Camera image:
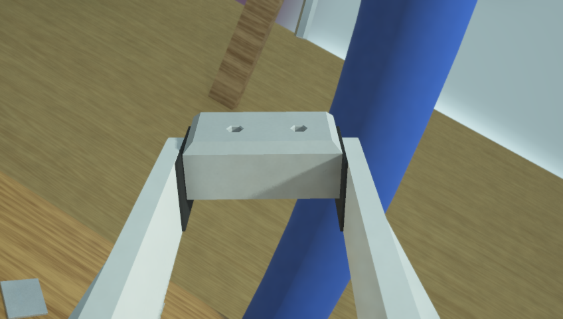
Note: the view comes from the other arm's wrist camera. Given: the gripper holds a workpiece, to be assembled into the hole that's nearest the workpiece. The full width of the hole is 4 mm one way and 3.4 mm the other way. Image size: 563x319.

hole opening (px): [298, 128]
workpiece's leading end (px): [300, 38]
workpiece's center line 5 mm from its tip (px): [305, 18]
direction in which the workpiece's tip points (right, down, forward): [-0.27, 0.95, 0.17]
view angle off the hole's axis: 64°
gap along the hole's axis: 0.0239 m
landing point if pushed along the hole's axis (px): [298, 125]
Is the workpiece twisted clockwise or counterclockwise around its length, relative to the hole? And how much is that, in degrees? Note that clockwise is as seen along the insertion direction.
Can't tell exactly from this view: somewhere between 27° clockwise and 6° counterclockwise. I'd look again from closer, or from another side.
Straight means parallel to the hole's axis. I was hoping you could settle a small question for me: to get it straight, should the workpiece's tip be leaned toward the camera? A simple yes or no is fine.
No
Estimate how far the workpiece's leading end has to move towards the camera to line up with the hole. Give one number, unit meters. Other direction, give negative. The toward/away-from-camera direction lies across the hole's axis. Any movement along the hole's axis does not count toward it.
0.0014
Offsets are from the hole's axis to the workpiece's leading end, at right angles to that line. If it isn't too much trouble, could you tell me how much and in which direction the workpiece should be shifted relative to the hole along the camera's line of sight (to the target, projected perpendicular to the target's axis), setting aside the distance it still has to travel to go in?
1.4 mm toward the camera
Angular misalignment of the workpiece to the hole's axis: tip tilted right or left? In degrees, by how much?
15° left
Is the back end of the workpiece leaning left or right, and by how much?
Right, 15°
